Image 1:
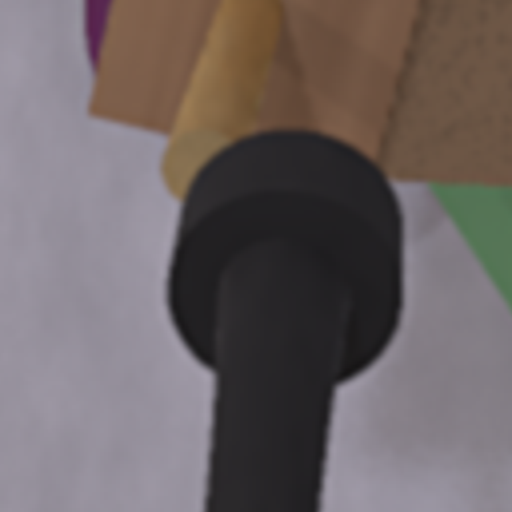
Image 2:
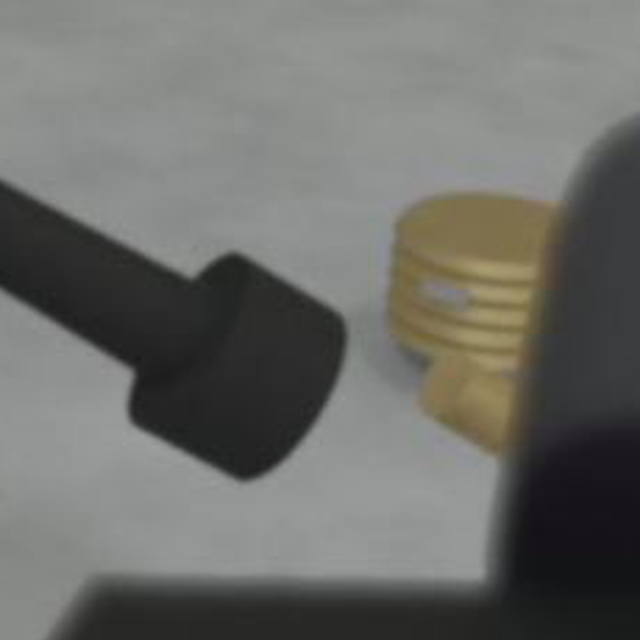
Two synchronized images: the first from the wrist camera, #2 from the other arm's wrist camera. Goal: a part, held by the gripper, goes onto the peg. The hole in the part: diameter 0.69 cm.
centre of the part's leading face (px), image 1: (291, 228)
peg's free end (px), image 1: (201, 169)
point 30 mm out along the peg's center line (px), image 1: (161, 298)
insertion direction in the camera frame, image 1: [0.11, -0.31, 0.94]
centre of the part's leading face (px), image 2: (288, 395)
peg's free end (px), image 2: (444, 383)
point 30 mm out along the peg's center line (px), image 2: (182, 220)
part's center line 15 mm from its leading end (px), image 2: (136, 310)
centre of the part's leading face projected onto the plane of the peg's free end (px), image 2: (397, 458)
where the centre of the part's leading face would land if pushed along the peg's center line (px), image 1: (299, 177)

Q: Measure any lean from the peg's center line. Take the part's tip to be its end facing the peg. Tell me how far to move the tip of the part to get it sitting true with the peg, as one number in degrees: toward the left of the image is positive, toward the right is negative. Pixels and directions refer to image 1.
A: -2.2°

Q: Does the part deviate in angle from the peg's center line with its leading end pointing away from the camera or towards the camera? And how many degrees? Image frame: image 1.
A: 9.1° towards

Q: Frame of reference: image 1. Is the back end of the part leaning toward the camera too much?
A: No

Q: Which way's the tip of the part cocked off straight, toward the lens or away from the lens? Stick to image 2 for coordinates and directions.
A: Toward

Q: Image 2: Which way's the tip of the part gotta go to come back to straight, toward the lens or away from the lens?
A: Away
